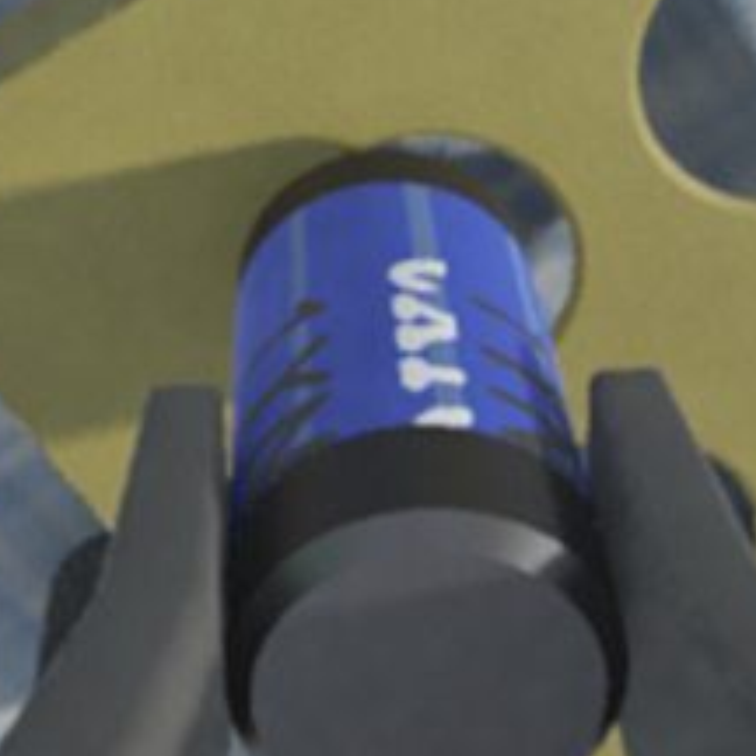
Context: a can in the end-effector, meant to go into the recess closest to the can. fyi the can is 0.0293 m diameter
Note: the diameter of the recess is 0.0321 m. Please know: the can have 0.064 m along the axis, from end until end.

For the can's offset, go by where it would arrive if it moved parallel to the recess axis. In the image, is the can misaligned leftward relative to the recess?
Yes
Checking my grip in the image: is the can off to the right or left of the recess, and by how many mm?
Left, 4.3 mm
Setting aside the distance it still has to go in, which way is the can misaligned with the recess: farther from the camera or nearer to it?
Nearer
